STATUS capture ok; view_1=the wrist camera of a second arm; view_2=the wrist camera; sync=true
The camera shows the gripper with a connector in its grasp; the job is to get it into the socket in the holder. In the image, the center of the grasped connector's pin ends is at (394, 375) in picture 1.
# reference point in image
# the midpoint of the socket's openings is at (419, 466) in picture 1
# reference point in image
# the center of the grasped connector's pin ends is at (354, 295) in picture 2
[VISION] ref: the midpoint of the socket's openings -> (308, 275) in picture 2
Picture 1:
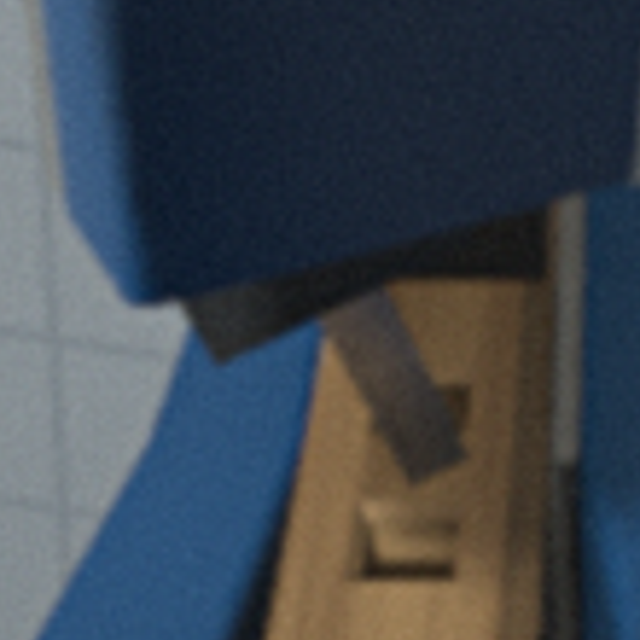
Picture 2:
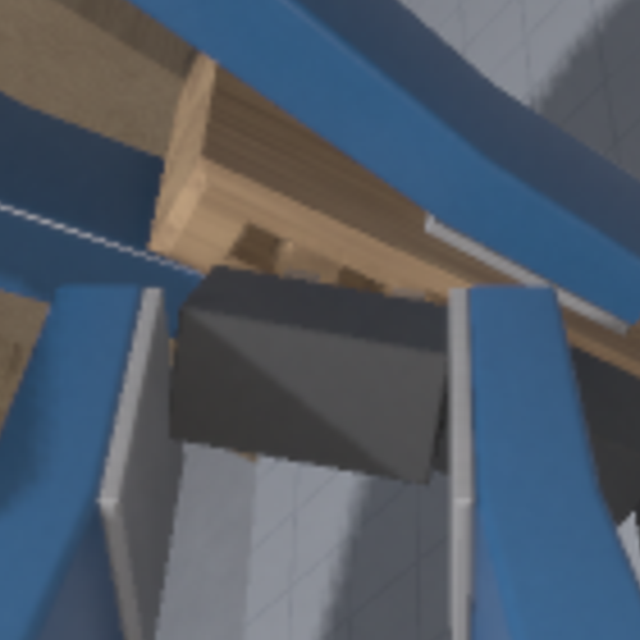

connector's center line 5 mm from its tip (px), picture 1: (365, 320)
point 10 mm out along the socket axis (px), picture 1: (408, 317)
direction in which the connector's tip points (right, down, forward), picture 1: [0.23, 0.62, 0.75]
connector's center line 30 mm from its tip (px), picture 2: (313, 380)
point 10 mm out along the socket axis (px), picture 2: (305, 327)
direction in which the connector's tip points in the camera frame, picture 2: [0.08, -0.31, 0.95]
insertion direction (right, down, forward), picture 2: [-0.03, -0.61, 0.79]
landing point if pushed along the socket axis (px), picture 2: (354, 282)
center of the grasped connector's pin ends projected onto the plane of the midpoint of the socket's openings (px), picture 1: (397, 410)
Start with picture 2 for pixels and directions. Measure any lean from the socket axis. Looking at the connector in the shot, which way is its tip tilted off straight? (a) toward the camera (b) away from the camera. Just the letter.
b
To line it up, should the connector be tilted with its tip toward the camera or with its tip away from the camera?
Tilt it 19° with its tip toward the camera.
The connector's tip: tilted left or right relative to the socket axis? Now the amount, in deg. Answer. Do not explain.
right, 8 degrees
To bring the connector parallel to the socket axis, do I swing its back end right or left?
right
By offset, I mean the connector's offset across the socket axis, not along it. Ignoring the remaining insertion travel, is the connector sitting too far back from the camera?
Yes.
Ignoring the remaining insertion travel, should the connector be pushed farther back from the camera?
No.
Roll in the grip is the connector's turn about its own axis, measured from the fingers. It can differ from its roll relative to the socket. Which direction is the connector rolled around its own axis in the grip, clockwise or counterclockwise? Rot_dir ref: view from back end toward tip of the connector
clockwise
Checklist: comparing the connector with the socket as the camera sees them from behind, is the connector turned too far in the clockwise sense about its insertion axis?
No
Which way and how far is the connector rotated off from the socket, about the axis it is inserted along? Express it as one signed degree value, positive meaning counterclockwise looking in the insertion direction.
+22°
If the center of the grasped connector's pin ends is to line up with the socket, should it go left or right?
left
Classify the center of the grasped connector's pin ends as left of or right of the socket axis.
right
